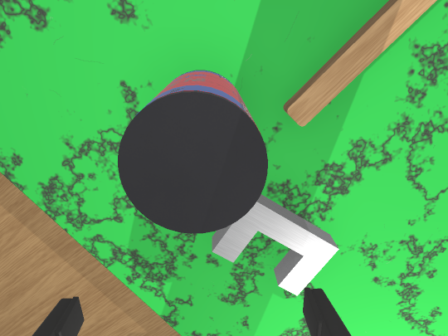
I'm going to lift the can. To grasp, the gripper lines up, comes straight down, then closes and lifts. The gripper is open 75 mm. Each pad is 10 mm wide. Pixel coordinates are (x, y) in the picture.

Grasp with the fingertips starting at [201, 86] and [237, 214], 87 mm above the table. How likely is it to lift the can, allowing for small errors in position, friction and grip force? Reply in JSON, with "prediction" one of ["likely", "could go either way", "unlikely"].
{"prediction": "could go either way"}
